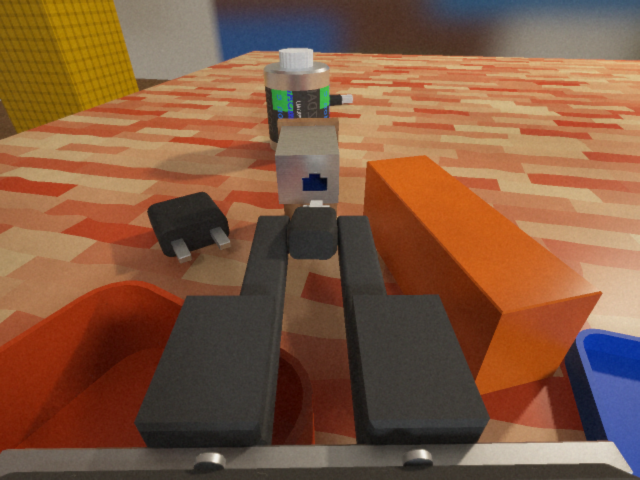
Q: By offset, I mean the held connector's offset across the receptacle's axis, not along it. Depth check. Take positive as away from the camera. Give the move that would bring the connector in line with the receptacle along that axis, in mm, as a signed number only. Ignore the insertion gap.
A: -2

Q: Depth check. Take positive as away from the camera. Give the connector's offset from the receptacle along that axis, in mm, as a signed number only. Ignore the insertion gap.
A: +2

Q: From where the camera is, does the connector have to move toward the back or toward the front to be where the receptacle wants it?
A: front

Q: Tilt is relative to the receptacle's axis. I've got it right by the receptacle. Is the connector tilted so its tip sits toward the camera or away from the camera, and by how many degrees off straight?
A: Tip away from the camera, 18°

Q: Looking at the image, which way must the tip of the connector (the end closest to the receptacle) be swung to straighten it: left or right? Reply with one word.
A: left

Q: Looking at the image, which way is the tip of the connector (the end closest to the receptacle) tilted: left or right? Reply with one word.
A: right
